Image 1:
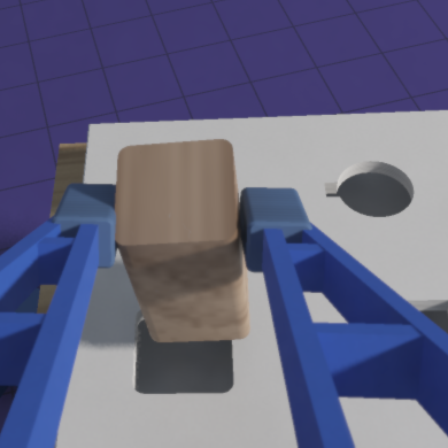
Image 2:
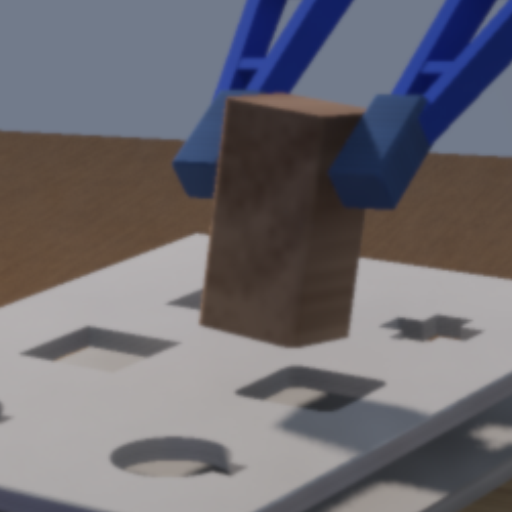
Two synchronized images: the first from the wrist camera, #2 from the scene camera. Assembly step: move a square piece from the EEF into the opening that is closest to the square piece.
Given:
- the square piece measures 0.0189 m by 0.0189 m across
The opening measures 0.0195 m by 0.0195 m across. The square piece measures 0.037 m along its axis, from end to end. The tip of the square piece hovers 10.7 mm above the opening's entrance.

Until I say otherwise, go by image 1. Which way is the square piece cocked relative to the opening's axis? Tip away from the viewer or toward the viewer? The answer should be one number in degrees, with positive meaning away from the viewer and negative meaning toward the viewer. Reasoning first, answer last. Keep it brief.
Tip at (199, 295)
30 mm back along its center line: (180, 214)
If it were straight, that would be at (192, 194)
The difference has a component of 18.1 px toward the viewer
At about 4.61 px/mm, that's 18.1 / 4.61 = 3.9 mm
Its upper end leans asin(3.9 / 30) = 7° that way, so its tip points away from the viewer
=> 7

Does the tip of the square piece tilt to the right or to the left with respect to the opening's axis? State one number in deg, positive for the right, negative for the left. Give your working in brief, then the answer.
Tip at (199, 295)
30 mm back along its center line: (180, 214)
If it were straight, that would be at (192, 194)
The difference has a component of 14.1 px to the left
At about 6.02 px/mm, that's 14.1 / 6.02 = 2.3 mm
Its upper end leans asin(2.3 / 30) = 4° that way, so its tip points to the right
=> 4

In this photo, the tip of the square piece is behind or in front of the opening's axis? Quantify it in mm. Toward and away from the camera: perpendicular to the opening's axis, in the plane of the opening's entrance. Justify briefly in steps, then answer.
Image 1: tip at (199, 295), opening at (183, 348)
Image 2: tip at (273, 330), opening at (310, 388)
Let g be the gap along the axis, d the offset away from image 1's camera, and s the offset to the right in image 1
s ≈ 4.0 mm
In image 1 it looks 9.8 mm out along the axis: 0.51 g + 0.86 d - 0.02 s = 9.8
In image 2 it looks 9.4 mm out along the axis: 0.95 g - 0.27 d + 0.14 s = 9.4
Solving: g = 10.8 mm, d = 5.1 mm
=> behind, 5.1 mm
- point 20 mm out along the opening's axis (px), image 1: (177, 291)
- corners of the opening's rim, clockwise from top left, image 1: (135, 307), (230, 306), (234, 393), (132, 394)
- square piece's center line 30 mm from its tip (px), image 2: (297, 149)
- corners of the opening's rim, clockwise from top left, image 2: (228, 393), (292, 363), (392, 382), (331, 413)
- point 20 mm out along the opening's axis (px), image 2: (310, 271)
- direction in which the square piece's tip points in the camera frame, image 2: [-0.10, 0.97, 0.20]
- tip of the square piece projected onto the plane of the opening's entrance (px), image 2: (274, 392)
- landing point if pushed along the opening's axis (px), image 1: (201, 325)
